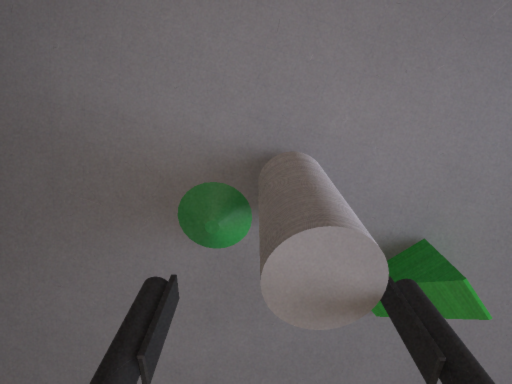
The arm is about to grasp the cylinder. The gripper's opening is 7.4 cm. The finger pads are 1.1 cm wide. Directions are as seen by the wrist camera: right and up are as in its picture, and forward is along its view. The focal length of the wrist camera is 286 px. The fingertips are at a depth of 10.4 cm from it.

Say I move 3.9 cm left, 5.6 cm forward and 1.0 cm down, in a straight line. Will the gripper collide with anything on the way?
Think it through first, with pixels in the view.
Path of the gripper's tip: [280, 287] to [201, 271]
Height above the table: 8.3 cm to 3.4 cm
After 1.0 cm, a finger hits the cylinder at [376, 303].
Answer: Yes

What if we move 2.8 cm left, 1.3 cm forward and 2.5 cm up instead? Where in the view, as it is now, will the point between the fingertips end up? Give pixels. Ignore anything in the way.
[209, 215]

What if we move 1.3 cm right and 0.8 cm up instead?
[317, 266]

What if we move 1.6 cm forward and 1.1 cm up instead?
[277, 247]
